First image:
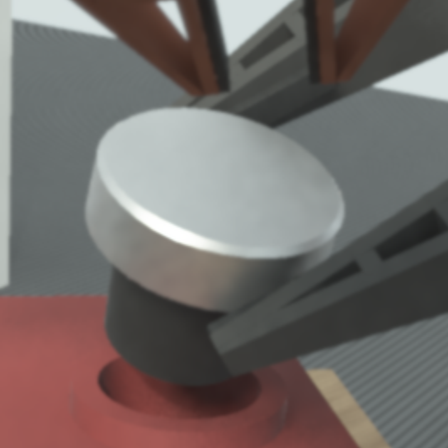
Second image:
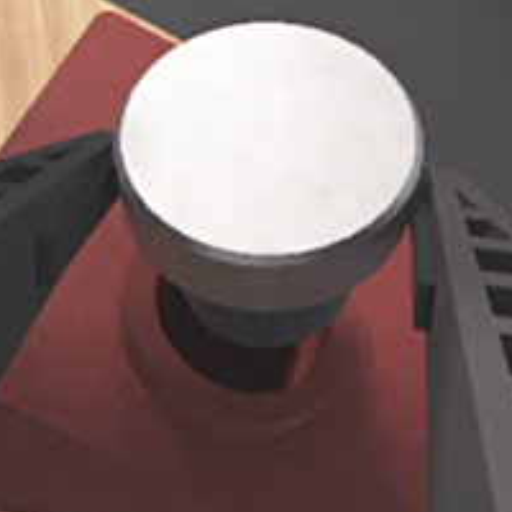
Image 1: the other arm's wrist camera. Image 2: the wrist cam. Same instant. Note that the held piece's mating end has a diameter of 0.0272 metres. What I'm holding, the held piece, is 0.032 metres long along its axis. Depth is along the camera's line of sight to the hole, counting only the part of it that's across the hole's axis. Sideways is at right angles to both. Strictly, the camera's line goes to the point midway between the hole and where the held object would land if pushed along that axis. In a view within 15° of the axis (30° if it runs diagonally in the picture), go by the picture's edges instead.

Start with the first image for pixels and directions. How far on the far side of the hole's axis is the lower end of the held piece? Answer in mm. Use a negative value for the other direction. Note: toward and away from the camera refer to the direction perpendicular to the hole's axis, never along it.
-0.4
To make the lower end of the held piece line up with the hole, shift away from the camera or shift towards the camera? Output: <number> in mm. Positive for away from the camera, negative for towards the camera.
+0.4
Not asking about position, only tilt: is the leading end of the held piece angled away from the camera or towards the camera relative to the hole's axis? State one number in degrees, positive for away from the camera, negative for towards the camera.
+18
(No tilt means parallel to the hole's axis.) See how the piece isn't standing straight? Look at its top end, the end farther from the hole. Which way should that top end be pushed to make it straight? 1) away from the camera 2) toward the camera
1
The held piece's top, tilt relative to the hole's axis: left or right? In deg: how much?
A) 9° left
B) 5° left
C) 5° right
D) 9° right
D
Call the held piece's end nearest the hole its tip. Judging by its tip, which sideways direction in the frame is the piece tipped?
Left
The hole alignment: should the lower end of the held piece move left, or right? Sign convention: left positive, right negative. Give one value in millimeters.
-0.9
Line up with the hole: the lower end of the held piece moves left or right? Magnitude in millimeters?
0.9 mm right
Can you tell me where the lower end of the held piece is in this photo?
(178, 333)
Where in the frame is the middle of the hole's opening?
(179, 382)
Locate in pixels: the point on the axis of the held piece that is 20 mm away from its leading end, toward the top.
(205, 237)
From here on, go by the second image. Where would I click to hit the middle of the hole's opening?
(245, 304)
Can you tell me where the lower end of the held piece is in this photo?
(268, 269)
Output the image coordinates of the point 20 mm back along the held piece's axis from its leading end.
(269, 187)
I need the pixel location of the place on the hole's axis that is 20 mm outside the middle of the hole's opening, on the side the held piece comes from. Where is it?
(294, 236)
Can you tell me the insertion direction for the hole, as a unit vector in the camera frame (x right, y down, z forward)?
[-0.40, 0.60, 0.69]
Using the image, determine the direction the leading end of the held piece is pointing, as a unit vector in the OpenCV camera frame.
[-0.07, 0.66, 0.75]
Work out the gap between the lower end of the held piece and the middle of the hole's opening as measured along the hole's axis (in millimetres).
9.0
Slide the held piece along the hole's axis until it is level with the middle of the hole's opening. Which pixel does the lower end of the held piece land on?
(247, 299)
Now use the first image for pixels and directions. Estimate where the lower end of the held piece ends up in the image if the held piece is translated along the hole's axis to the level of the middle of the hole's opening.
(174, 382)
